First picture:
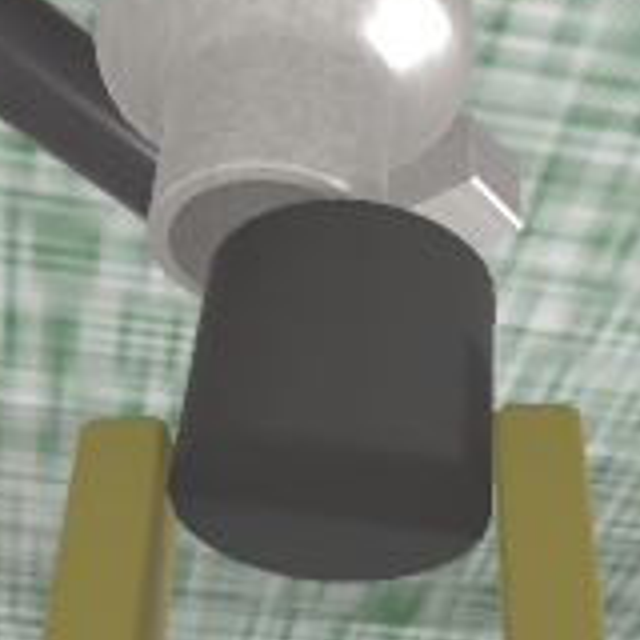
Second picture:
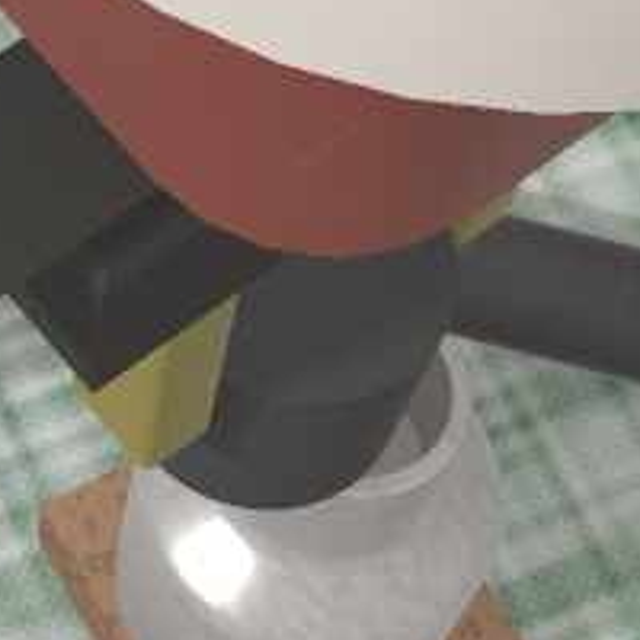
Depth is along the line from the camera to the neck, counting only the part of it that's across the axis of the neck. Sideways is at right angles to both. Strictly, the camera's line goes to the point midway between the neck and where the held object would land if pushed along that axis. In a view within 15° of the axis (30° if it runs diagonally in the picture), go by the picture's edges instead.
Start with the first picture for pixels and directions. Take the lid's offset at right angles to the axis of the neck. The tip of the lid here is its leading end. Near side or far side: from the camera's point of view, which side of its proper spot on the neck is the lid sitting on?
Far side
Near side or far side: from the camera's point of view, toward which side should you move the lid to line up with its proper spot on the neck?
Near side
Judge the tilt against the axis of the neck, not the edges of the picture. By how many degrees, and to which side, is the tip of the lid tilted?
3° to the right
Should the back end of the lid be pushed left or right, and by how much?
Right, 3°
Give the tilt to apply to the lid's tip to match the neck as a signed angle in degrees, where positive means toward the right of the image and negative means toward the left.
-3°
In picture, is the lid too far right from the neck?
Yes
